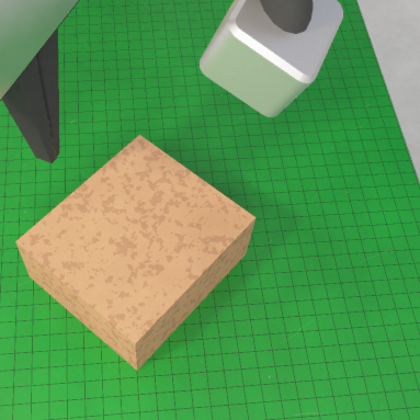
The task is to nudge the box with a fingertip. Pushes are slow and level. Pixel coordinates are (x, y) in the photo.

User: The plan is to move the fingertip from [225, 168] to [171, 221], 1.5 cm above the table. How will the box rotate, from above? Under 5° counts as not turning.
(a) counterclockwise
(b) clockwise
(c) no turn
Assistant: c
